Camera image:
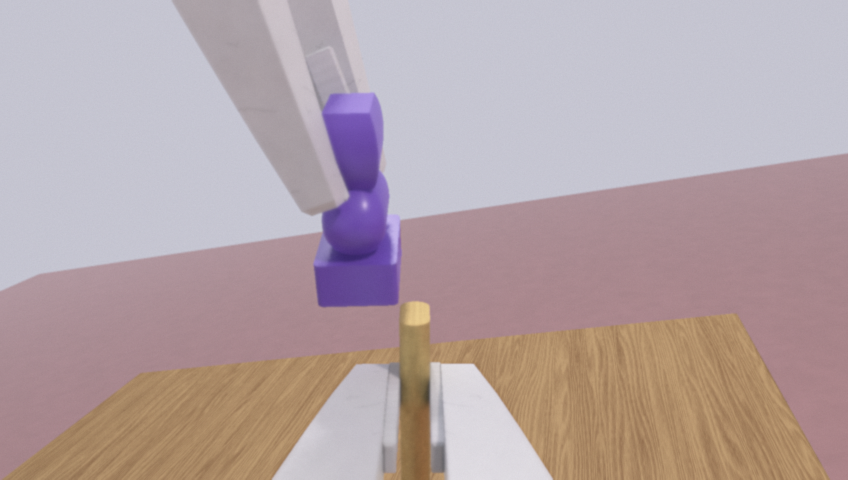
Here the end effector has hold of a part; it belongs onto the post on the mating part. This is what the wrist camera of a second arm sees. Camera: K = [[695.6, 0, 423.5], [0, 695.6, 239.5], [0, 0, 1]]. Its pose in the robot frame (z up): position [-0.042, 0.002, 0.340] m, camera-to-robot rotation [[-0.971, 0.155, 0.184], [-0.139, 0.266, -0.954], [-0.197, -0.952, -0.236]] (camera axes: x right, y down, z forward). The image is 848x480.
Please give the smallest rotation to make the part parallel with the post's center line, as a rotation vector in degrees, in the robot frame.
[11, 0, 2]

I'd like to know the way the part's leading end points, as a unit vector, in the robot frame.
[0.19, -0.19, -0.96]

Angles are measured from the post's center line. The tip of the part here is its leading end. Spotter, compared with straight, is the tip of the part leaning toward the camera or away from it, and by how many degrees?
Away from the camera, 11.4°
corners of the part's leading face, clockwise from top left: (331, 253), (401, 251), (398, 306), (317, 308)
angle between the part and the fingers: 23.9 degrees
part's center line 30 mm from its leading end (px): (352, 148)
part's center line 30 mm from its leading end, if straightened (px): (358, 142)
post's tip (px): (414, 312)
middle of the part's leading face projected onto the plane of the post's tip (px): (362, 294)

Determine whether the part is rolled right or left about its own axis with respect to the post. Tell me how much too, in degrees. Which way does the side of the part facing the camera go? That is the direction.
left, 0.2 degrees

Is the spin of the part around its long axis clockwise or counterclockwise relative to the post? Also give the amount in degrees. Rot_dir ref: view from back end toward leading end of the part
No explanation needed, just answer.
clockwise, 0.2 degrees

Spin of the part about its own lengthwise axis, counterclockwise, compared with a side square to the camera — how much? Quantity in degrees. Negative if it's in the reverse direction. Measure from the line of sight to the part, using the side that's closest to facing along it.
-6.5

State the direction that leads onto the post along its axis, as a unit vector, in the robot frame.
[0.19, 0.01, -0.98]
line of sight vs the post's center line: 69.2 degrees

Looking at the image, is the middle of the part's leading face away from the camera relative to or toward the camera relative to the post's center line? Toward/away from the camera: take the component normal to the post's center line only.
away

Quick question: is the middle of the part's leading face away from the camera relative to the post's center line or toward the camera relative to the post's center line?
away
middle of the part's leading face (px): (362, 278)

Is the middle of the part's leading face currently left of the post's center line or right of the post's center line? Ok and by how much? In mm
left, 11.0 mm

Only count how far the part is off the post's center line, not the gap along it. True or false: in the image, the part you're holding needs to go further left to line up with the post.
False

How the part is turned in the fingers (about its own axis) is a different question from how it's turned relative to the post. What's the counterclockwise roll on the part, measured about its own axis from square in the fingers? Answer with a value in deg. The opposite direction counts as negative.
9.1

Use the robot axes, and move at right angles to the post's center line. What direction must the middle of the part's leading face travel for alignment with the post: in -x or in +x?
-x

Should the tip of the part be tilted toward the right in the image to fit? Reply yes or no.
no

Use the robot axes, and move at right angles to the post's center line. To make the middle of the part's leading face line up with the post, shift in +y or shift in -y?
+y
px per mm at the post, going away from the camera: 1.7
